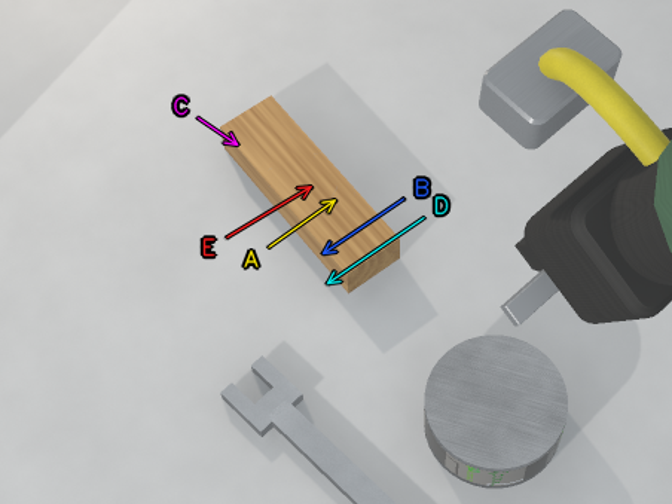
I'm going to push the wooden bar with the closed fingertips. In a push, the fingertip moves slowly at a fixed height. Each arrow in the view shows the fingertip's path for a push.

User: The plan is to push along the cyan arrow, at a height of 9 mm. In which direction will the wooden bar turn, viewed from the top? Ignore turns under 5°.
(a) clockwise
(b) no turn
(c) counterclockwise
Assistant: a
